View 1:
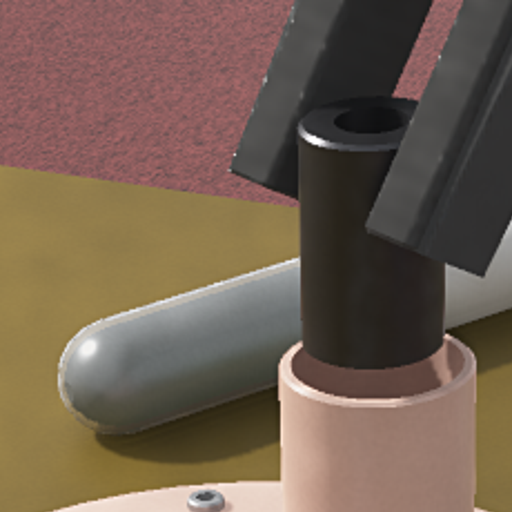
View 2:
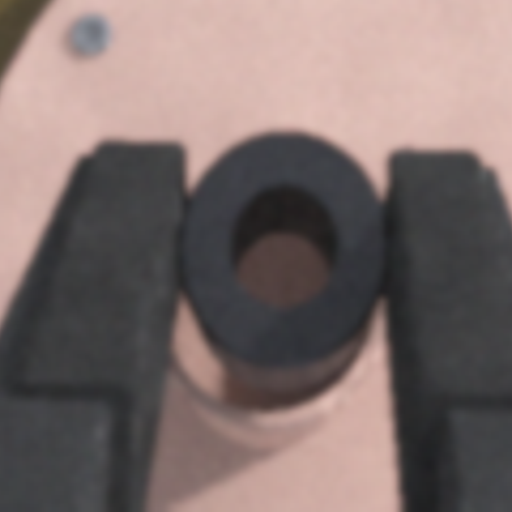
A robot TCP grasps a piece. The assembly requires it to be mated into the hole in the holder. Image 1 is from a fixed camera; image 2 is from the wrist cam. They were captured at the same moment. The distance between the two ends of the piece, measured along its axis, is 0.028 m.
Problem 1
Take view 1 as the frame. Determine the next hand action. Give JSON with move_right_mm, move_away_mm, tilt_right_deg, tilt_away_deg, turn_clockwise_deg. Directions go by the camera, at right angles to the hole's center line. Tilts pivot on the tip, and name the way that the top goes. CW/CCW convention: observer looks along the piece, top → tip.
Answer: {"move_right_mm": 0.5, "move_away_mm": -1.0, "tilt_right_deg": 0, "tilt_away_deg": 0, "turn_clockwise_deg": 0}
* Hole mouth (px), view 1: (377, 362)
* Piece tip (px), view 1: (372, 339)
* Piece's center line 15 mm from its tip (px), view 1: (372, 222)
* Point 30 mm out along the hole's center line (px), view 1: (375, 124)
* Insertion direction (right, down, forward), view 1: [0.11, 0.87, 0.49]
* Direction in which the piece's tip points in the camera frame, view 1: [0.11, 0.87, 0.49]
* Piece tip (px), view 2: (282, 285)
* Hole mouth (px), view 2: (270, 284)
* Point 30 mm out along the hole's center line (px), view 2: (270, 240)
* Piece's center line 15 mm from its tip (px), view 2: (283, 264)
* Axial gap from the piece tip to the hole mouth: 2.5 mm
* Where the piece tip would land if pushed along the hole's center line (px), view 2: (282, 288)
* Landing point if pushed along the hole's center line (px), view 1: (372, 358)
